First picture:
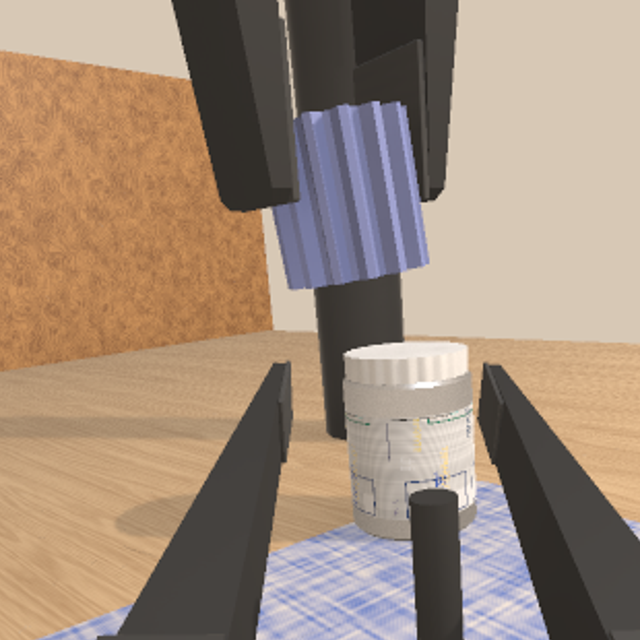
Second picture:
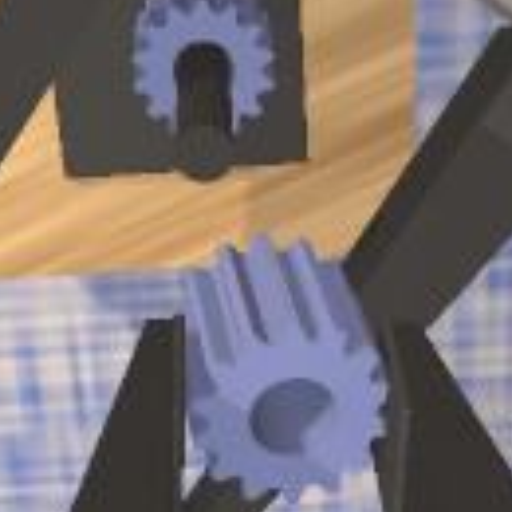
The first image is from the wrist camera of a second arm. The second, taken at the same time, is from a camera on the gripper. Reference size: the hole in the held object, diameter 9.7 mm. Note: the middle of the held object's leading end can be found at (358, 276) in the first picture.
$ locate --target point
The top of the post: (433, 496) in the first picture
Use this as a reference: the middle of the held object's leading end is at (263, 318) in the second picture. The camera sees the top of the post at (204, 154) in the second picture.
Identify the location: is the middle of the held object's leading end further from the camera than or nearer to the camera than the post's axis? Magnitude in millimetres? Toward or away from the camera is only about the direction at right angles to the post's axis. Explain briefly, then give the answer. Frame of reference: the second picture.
The second picture: leading end at (263, 318), post at (204, 154)
The first picture: leading end at (358, 276), post at (433, 496)
Let g be the gap along the axis, d the offset away from the second picture's camera, and s the offset to the right in the second picture
s ≈ 6.5 mm
In the second picture it looks 19.3 mm out along the axis: 0.34 g + 0.94 d - 0.04 s = 19.3
In the first picture it looks 34.9 mm out along the axis: 0.94 g + 0.25 d - 0.23 s = 34.9
Solving: g = 36.7 mm, d = 7.5 mm
Answer: 7.5 mm further

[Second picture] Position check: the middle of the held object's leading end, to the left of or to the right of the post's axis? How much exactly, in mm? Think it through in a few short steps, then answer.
Leading end at (263, 318), post at (204, 154)
Gap along the axis ≈ 36.7 mm
Pushed straight on, it lands at (253, 204)
Its miss has a component of 46.7 px to the right
Scale that way ≈ 7.23 px/mm
Offset = 46.7 / 7.23 = 6.5 mm
Answer: 6.5 mm right
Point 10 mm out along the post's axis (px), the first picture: (430, 438)
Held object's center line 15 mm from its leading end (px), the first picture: (340, 177)
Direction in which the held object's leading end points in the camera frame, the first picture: [0.18, 0.95, 0.27]
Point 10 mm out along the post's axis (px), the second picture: (204, 180)
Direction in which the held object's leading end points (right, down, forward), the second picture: [-0.15, -0.54, 0.83]
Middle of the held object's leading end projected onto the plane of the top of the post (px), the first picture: (374, 496)

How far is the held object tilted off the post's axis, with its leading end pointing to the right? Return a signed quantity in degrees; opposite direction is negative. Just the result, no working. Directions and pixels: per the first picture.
+6

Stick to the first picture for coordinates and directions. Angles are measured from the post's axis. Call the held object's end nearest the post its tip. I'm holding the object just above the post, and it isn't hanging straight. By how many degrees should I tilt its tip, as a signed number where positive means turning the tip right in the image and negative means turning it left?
-6°
